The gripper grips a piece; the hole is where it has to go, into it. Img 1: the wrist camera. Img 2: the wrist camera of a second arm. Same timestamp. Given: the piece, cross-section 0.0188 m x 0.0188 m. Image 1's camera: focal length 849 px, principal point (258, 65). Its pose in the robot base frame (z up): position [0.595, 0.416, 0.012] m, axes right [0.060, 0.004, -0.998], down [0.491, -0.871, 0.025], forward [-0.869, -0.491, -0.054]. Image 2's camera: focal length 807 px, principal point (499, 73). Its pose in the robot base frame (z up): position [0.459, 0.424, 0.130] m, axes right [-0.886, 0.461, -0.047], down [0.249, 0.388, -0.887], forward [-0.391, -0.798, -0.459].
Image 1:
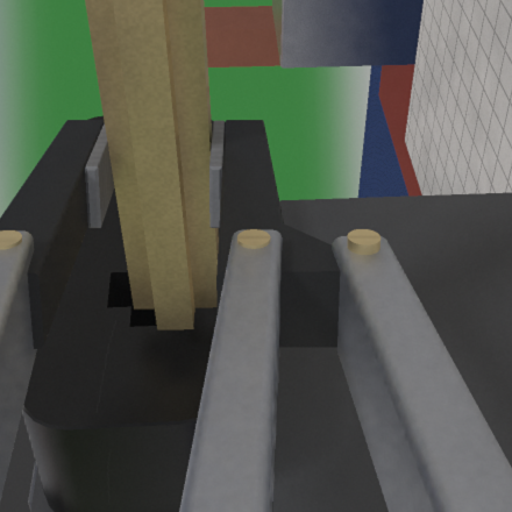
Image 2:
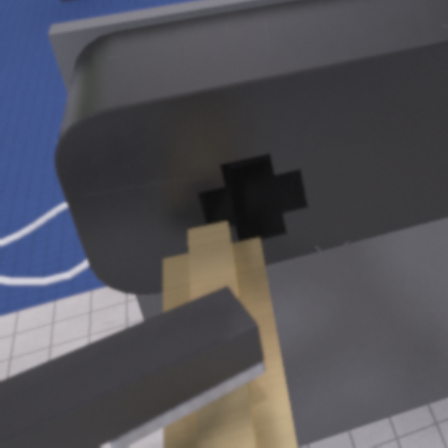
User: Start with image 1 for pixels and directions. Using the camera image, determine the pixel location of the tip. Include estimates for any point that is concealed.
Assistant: (178, 296)
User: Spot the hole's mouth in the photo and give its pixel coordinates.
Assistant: (154, 288)
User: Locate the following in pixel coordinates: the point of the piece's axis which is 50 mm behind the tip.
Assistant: (159, 124)
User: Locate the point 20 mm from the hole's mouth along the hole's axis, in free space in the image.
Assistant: (149, 230)
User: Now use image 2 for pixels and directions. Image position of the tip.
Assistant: (215, 260)
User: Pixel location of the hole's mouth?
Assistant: (254, 200)
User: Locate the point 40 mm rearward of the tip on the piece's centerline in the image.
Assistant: (228, 403)
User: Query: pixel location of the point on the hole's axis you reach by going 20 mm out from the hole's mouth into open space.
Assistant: (264, 256)
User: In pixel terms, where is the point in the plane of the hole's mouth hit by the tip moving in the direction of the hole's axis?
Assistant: (213, 235)
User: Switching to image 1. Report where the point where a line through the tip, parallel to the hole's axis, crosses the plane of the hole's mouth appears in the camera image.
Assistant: (180, 321)
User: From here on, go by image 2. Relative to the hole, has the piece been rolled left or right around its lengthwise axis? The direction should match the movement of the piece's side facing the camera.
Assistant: Right
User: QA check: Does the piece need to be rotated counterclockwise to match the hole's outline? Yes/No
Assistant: Yes
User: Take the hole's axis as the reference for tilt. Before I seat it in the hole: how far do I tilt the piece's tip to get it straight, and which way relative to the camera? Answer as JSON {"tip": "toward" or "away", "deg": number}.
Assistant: {"tip": "toward", "deg": 2}
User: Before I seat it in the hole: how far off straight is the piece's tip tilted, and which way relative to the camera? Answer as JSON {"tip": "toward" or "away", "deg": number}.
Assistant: {"tip": "away", "deg": 2}
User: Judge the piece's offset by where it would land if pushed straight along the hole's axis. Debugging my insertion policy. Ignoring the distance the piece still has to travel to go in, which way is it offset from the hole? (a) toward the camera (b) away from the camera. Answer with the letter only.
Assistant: b
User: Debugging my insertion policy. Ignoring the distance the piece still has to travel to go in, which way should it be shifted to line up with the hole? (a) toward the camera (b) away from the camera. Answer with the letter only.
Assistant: a
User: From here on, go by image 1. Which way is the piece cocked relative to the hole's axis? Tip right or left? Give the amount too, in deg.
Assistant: Right, 1°
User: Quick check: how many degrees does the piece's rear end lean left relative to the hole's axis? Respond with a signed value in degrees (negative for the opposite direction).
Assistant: 1
